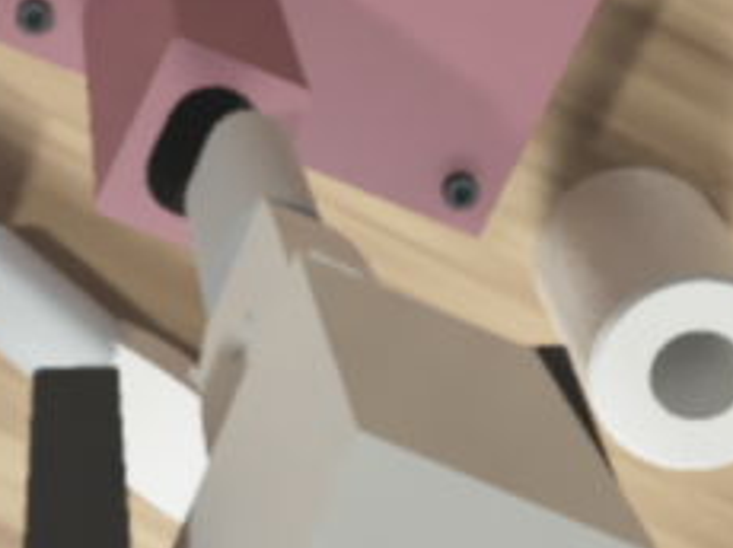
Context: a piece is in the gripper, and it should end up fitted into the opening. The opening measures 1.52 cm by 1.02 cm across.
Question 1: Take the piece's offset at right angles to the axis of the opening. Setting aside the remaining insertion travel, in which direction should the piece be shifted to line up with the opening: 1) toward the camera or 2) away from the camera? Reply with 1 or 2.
2
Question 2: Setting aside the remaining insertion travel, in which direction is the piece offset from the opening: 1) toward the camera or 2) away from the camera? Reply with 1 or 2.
1
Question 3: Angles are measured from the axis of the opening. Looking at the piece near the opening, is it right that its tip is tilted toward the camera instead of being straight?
No
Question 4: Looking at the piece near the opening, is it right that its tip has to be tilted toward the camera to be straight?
Yes
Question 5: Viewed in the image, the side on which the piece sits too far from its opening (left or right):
Right
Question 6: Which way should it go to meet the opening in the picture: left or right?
Left
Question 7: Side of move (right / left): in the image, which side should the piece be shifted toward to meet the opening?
Left
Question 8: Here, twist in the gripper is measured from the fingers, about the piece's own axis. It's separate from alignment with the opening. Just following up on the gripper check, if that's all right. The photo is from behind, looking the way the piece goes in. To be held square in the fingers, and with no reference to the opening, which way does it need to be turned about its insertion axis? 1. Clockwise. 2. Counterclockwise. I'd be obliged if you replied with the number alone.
2
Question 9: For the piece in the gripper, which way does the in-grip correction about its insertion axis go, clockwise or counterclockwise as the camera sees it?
counterclockwise
